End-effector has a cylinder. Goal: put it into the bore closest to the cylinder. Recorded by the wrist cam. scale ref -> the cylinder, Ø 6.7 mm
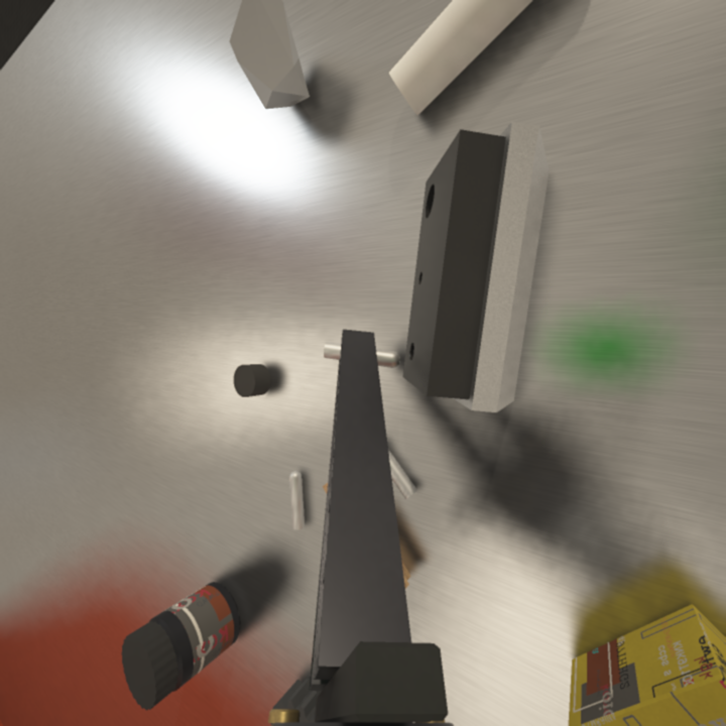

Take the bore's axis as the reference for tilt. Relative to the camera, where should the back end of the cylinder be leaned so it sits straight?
Toward the camera
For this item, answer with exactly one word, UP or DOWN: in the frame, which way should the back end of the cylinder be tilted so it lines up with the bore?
DOWN
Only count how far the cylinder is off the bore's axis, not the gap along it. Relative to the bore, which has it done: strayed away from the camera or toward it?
away
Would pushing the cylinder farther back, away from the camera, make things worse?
Yes
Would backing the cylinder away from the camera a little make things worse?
Yes
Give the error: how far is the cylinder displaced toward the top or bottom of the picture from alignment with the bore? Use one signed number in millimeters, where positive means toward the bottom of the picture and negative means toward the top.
+4.1 mm
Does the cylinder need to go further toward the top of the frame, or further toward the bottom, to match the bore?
Further toward the top
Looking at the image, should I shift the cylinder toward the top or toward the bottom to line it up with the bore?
Shift it toward the top of the image.
